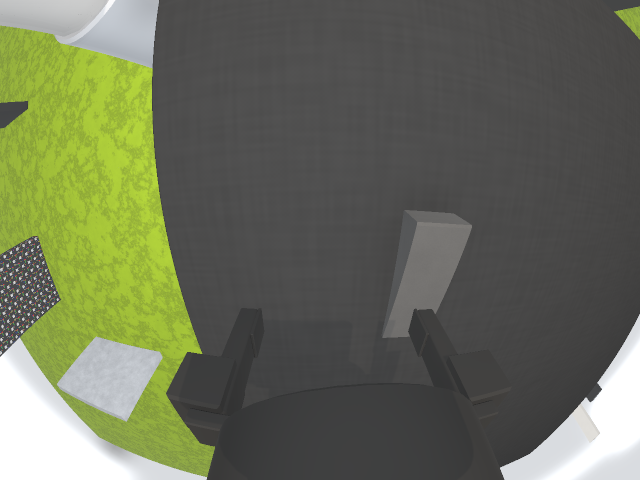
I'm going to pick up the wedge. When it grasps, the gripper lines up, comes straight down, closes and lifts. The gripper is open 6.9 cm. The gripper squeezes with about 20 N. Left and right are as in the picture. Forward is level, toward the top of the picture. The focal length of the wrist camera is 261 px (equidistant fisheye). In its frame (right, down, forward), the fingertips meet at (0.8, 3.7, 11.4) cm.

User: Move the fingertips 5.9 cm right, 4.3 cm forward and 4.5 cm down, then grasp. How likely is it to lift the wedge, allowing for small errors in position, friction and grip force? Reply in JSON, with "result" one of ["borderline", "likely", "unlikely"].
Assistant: {"result": "borderline"}

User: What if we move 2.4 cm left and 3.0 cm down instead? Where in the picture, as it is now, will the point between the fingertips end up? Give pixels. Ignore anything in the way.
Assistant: (291, 287)

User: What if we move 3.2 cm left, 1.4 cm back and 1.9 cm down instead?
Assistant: (276, 319)

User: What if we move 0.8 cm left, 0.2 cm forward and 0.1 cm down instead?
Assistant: (320, 317)

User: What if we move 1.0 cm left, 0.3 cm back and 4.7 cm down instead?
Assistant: (317, 277)

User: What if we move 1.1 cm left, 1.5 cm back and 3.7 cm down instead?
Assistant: (316, 302)

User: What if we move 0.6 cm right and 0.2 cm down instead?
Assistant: (350, 318)

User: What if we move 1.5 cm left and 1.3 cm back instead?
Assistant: (306, 342)

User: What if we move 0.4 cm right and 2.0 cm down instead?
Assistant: (344, 297)
